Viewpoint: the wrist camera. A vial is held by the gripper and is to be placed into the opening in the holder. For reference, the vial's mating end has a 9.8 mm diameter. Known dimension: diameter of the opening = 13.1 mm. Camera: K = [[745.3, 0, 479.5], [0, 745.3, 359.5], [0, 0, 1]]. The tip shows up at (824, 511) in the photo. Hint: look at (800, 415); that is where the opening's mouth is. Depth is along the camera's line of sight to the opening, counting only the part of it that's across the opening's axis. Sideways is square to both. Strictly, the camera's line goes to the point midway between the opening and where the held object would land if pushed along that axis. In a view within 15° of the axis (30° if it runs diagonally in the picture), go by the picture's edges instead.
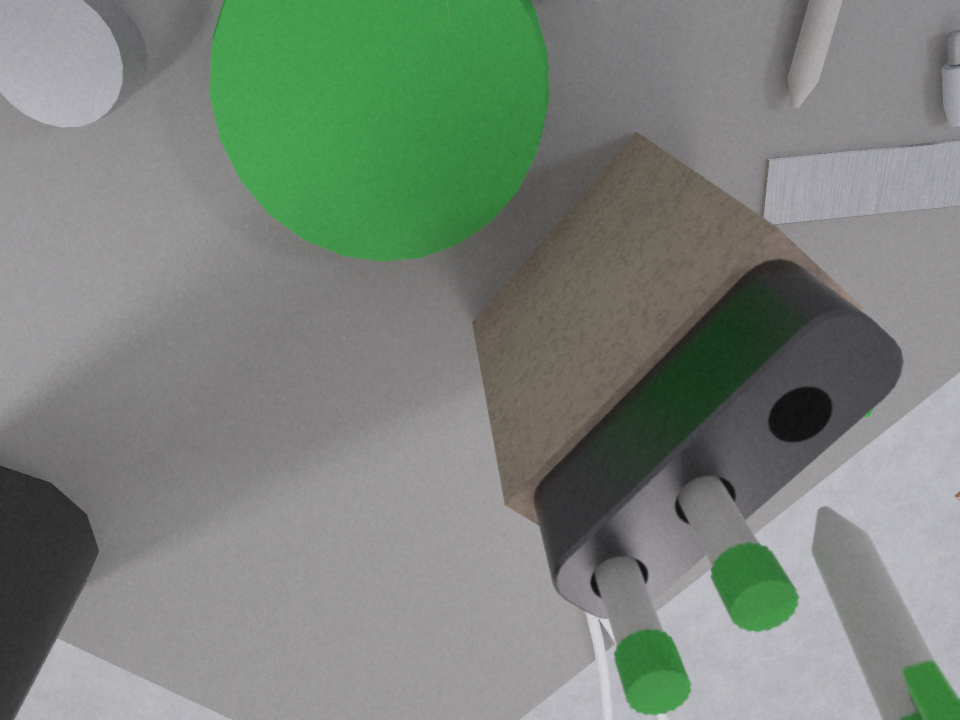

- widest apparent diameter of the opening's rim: 68 px
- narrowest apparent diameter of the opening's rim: 51 px
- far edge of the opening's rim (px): (816, 434)
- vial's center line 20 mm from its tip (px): (865, 598)
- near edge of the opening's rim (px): (783, 394)
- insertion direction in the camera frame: [-0.08, -0.45, 0.89]
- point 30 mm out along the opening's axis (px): (886, 511)
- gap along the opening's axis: 17 mm
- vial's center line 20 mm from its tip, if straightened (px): (886, 590)
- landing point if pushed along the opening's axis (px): (782, 456)
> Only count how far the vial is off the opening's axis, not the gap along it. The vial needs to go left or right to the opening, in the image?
Right
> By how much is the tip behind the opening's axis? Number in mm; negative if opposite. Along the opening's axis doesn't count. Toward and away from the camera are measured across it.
6
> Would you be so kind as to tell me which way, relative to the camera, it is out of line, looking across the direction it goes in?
Away from the camera
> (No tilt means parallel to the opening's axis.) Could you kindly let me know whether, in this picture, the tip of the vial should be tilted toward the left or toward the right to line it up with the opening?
The tip should be tilted toward the left.
